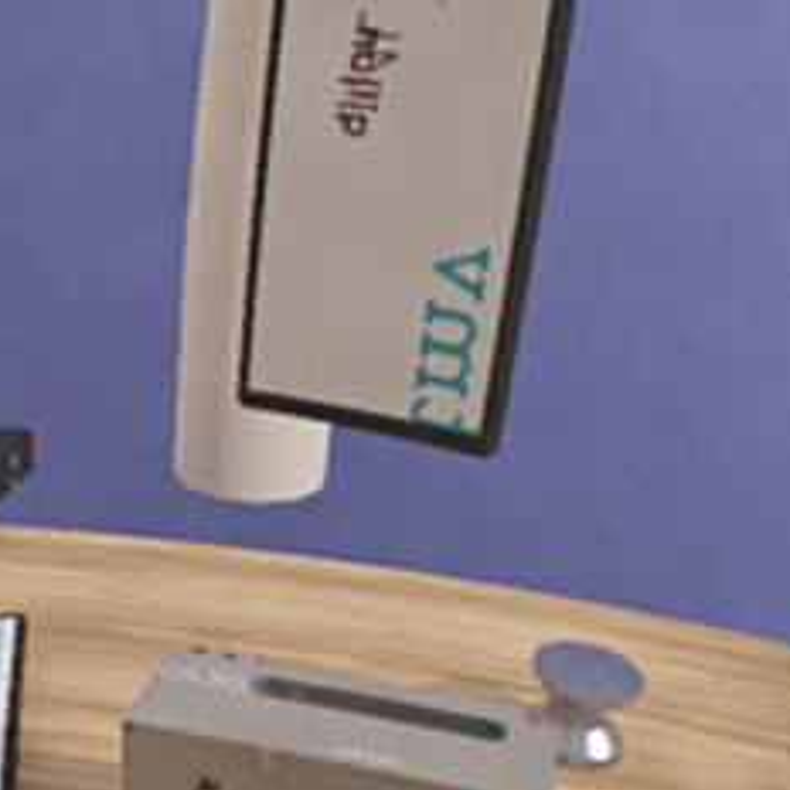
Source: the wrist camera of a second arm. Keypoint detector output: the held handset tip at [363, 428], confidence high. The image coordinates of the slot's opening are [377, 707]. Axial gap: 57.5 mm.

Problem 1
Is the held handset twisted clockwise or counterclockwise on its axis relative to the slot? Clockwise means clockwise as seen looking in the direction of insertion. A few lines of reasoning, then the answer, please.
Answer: Across its tip, its midline runs from [245, 405] to [488, 456]
Matched to the slot, that would run from [238, 409] to [491, 451]
So it's rolled about 9° clockwise
Answer: clockwise
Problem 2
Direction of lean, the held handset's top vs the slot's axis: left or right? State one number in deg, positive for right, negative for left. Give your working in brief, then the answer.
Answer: Tip at [363, 428]
50 mm back along its center line: [393, 193]
If it were straight, that would be at [391, 193]
The difference has a component of 2.5 px right
At about 5.25 px/mm, that's 2.5 / 5.25 = 0.5 mm
Its top leans asin(0.5 / 50) = 1° that way, so its tip points left
Answer: 1
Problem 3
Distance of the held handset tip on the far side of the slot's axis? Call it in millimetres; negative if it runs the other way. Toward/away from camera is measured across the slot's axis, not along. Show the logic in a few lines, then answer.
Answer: Tip at [363, 428], slot at [377, 707]
Gap along the axis ≈ 57.5 mm
Pushed straight in, it lands at [336, 661]
Its miss has a component of 40.0 px farther from the camera
Scale that way ≈ 2.28 px/mm
Offset = 40.0 / 2.28 = 17.5 mm
Answer: 17.5
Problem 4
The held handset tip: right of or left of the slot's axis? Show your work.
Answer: Tip at [363, 428], slot at [377, 707]
Gap along the axis ≈ 57.5 mm
Pushed straight in, it lands at [336, 661]
Its miss has a component of 46.6 px left
Scale that way ≈ 4.38 px/mm
Offset = 46.6 / 4.38 = 10.6 mm
Answer: left
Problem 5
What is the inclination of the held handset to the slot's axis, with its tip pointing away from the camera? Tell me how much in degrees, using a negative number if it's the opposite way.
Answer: -1
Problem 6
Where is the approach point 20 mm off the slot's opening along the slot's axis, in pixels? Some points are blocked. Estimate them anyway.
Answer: [388, 628]
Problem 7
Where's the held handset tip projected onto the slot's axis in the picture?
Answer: [412, 460]
